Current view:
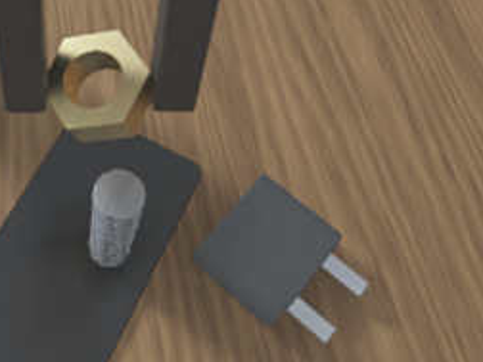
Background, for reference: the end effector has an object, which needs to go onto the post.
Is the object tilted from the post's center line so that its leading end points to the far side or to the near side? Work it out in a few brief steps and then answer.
Leading end at [105, 96]
10 mm back along its center line: [96, 83]
If it were straight, that would be at [107, 77]
The difference has a component of 6.2 px to the near side
At about 3.24 px/mm, that's 6.2 / 3.24 = 1.9 mm
Its top leans asin(1.9 / 10) = 11° that way, so its leading end points to the far side
So: far side

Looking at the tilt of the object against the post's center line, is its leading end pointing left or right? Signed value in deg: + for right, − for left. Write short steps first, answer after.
Leading end at [105, 96]
10 mm back along its center line: [96, 83]
If it were straight, that would be at [107, 77]
The difference has a component of 9.8 px left
At about 3.76 px/mm, that's 9.8 / 3.76 = 2.6 mm
Its top leans asin(2.6 / 10) = 15° that way, so its leading end points right
So: +15

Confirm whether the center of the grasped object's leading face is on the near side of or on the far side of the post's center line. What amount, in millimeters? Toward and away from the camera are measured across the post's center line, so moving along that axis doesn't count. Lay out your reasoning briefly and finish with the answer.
Leading end at [105, 96], post at [119, 193]
Gap along the axis ≈ 20.1 mm
Pushed straight on, it lands at [102, 127]
Its miss has a component of 62.4 px to the far side
Scale that way ≈ 3.03 px/mm
Offset = 62.4 / 3.03 = 20.6 mm
So: far side, 20.6 mm

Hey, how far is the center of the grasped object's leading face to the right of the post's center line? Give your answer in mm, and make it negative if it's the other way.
-7.8

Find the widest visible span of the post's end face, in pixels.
49 px

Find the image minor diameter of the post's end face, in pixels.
46 px

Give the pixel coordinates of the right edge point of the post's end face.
[144, 196]

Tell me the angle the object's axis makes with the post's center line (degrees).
19 degrees
